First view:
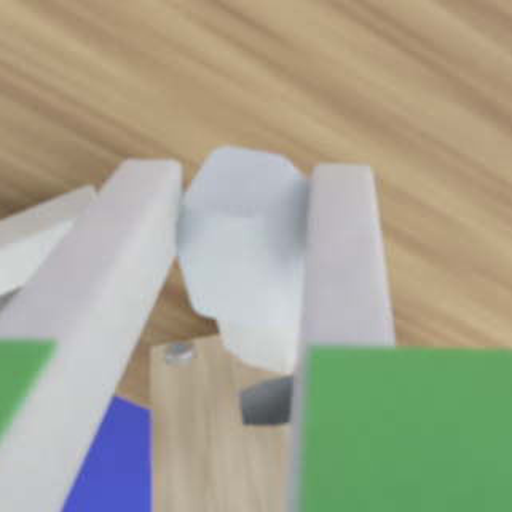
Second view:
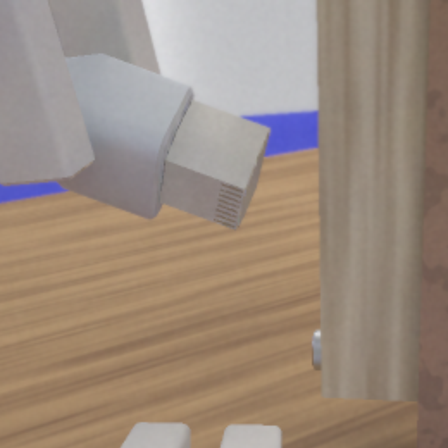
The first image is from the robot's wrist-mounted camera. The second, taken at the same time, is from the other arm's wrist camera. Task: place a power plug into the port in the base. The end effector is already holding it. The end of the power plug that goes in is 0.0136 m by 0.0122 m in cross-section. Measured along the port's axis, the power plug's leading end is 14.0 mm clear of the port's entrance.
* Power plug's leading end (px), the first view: (270,334)
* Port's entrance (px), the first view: (276,400)
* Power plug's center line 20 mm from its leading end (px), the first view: (252,251)
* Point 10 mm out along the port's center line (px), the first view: (268,351)
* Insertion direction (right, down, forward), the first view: [0.11, 0.91, 0.39]
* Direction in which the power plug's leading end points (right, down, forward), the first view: [0.09, 0.73, 0.68]
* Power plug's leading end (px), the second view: (252,184)
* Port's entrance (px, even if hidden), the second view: (338,196)
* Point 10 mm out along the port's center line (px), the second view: (276,195)
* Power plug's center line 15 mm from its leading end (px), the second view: (164,152)
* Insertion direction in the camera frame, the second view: [0.99, 0.05, -0.15]
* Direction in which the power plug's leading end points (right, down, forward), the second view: [0.94, 0.34, 0.04]
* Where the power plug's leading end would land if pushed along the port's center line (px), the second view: (339,185)
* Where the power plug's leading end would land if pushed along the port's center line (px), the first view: (282,405)

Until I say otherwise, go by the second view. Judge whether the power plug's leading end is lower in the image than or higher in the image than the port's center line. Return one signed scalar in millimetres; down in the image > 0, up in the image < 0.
-1.7

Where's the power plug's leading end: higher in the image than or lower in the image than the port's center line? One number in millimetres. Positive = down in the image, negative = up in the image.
-1.7

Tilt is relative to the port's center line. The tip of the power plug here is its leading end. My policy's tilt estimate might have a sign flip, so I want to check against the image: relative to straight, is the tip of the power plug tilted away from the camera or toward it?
The tip is tilted away from the camera.

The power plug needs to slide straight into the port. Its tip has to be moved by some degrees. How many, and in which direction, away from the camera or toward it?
7 degrees, toward the camera.

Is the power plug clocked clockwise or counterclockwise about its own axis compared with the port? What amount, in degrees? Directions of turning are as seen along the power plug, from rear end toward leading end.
31° clockwise

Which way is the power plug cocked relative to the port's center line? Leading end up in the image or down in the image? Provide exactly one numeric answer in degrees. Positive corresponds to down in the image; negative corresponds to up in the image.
19

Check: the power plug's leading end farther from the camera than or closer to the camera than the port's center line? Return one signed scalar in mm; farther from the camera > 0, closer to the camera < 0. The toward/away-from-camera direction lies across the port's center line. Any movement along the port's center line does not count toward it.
0.4
